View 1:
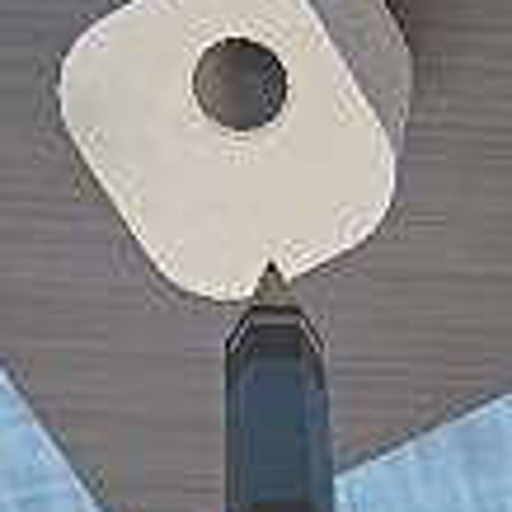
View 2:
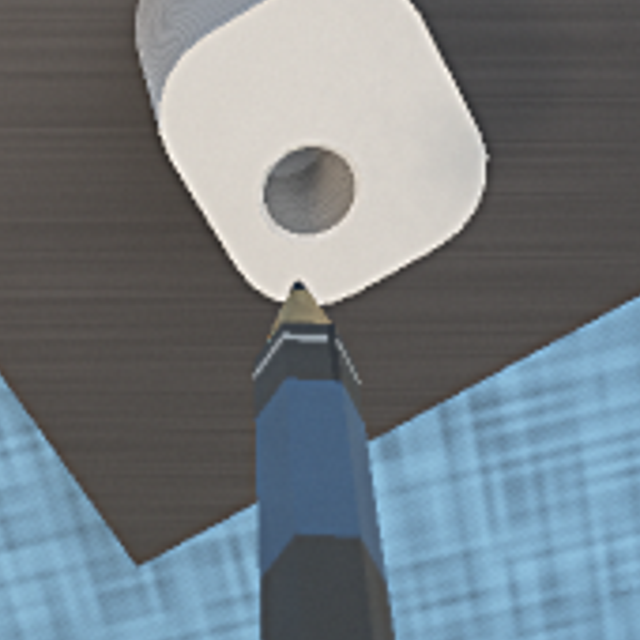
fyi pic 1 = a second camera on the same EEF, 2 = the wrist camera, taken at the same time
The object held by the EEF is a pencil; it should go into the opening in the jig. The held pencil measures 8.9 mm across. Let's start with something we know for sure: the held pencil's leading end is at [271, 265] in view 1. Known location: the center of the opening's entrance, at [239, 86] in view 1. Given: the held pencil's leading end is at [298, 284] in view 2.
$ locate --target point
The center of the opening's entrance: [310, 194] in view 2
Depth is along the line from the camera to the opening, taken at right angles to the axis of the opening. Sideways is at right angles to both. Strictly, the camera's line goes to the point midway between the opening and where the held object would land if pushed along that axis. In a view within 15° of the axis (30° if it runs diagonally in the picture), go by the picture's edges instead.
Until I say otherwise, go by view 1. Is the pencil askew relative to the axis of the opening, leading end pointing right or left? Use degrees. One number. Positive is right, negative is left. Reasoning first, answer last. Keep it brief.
Leading end at [271, 265]
30 mm back along its center line: [276, 402]
If it were straight, that would be at [234, 398]
The difference has a component of 41.3 px right
At about 11.59 px/mm, that's 41.3 / 11.59 = 3.6 mm
Its tail end leans asin(3.6 / 30) = 7° that way, so its leading end points left
=> -7
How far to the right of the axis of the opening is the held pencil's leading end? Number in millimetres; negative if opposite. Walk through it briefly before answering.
Leading end at [271, 265], opening at [239, 86]
Gap along the axis ≈ 38.3 mm
Pushed straight in, it lands at [307, 135]
Its miss has a component of 79.7 px right
Scale that way ≈ 8.99 px/mm
Offset = 79.7 / 8.99 = 8.9 mm
=> 8.9
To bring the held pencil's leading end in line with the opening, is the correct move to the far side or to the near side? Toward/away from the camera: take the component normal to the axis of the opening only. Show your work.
View 1: leading end at [271, 265], opening at [239, 86]
View 2: leading end at [298, 284], opening at [310, 194]
Let g be the gap along the axis, d the offset away from view 1's camera, and s the offset to the right in view 1
s ≈ 8.9 mm
In view 1 it looks 14.8 mm out along the axis: 0.33 g + 0.94 d - 0.05 s = 14.8
In view 2 it looks 7.2 mm out along the axis: 0.38 g - 0.67 d - 0.63 s = 7.2
Solving: g = 38.5 mm, d = 2.7 mm
=> Near side
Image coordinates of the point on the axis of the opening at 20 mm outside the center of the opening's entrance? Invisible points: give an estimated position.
[216, 147]
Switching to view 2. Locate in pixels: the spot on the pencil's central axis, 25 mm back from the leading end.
[307, 398]
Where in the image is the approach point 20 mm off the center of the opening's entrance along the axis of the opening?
[340, 260]
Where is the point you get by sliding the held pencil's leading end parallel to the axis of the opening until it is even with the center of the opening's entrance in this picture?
[246, 151]
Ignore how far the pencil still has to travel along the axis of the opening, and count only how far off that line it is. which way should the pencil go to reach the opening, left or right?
right
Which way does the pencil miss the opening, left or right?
left
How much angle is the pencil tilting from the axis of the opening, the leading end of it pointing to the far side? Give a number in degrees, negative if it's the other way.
3
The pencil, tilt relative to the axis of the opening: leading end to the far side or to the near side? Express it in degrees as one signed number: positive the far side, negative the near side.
3
